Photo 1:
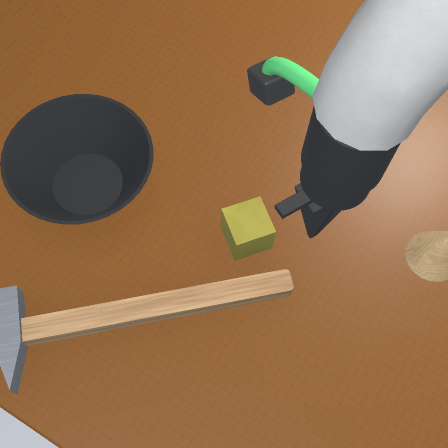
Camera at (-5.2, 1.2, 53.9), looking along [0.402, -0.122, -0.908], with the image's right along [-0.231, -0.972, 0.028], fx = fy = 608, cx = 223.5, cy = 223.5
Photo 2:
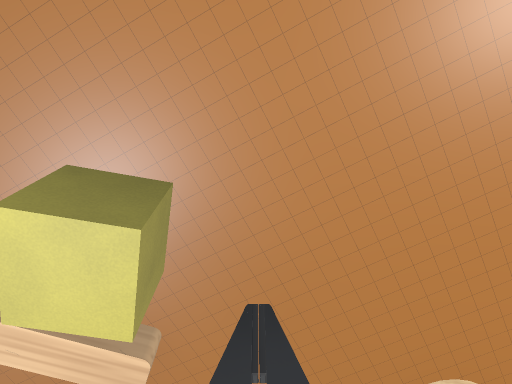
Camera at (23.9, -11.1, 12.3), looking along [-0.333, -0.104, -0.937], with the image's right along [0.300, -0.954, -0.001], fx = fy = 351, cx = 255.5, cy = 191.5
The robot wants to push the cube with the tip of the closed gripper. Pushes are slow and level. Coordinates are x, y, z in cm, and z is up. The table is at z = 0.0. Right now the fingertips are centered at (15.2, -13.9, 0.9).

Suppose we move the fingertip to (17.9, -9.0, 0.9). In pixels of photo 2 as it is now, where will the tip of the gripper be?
(149, 213)

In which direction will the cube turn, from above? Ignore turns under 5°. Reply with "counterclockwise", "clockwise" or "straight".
counterclockwise

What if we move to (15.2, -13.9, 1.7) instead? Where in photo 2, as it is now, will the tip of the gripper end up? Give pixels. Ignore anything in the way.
(258, 322)

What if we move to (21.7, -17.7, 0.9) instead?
(421, 186)

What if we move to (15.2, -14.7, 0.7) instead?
(276, 309)
